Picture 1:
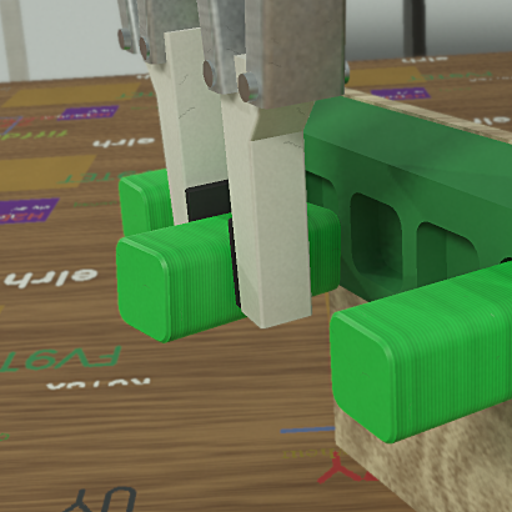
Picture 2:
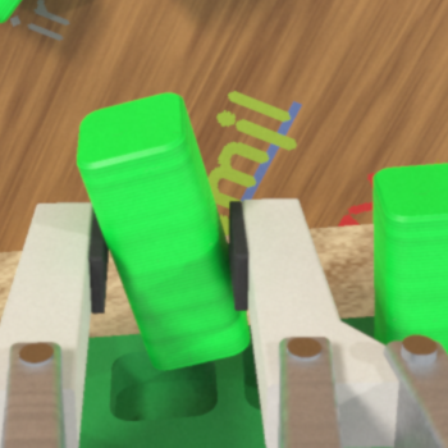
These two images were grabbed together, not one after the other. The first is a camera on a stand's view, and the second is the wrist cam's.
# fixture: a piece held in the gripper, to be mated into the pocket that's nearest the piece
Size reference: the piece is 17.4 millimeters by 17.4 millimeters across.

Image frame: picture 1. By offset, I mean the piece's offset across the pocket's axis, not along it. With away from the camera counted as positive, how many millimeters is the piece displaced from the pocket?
6.6 mm
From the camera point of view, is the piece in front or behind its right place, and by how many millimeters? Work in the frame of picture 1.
Behind, 6.6 mm
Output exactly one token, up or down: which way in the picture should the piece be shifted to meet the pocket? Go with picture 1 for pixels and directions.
down
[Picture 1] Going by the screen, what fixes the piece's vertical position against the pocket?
Bring it lower
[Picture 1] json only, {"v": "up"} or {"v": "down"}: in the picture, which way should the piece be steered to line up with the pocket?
{"v": "down"}
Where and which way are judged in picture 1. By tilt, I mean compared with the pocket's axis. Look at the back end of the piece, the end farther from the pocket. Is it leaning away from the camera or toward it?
Toward it
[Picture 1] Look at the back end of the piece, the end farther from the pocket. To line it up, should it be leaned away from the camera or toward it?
Away
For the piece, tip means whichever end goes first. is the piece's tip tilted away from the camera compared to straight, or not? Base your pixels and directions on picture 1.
yes
